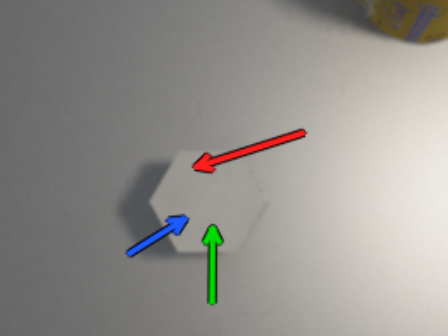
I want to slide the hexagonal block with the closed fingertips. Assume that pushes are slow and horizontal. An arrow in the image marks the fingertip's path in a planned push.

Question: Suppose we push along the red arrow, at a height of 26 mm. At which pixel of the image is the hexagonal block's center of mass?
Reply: (213, 202)

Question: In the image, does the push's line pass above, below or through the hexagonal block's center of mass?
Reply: Above it

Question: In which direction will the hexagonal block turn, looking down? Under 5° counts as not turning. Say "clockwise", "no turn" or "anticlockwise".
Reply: anticlockwise
